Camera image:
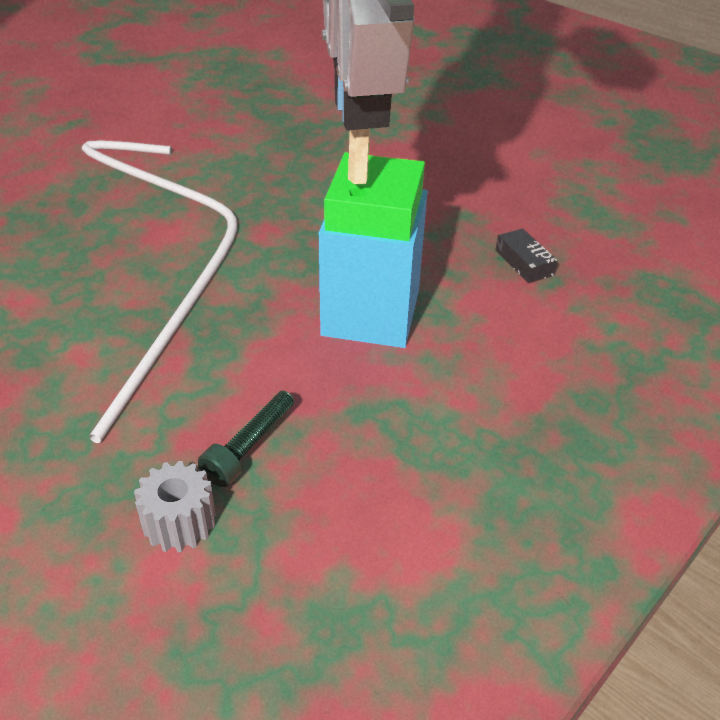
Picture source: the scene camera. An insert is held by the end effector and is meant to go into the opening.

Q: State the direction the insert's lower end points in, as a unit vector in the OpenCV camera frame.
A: [-0.04, 0.77, 0.63]
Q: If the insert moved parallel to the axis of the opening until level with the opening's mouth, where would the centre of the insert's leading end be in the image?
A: (358, 191)
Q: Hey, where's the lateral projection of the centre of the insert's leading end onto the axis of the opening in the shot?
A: (358, 180)
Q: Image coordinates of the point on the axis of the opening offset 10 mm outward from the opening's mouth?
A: (358, 173)
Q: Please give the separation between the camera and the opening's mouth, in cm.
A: 41.6 cm
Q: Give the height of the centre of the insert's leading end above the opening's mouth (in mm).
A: 6 mm
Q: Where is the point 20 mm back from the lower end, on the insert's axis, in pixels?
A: (360, 142)
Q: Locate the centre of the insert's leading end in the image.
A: (358, 180)
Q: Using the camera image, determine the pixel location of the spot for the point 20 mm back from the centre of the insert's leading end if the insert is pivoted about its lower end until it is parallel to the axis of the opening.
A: (359, 143)
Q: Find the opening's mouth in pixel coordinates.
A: (358, 191)
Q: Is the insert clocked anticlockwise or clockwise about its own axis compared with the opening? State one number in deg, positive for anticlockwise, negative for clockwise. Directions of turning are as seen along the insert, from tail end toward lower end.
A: 22.7
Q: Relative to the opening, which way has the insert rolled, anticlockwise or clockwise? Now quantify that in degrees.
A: Anticlockwise, 22.7°
